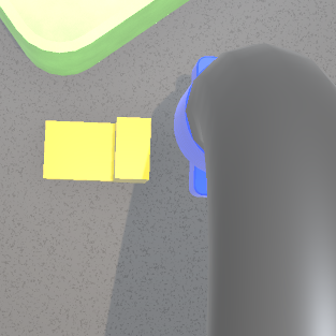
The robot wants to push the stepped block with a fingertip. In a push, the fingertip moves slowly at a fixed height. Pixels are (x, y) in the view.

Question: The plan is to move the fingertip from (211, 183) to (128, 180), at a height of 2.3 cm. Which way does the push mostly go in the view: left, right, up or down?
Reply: left

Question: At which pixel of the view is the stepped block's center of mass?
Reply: (112, 151)

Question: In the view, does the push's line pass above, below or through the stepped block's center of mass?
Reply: Below it

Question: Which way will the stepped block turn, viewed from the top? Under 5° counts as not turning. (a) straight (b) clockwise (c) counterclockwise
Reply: b
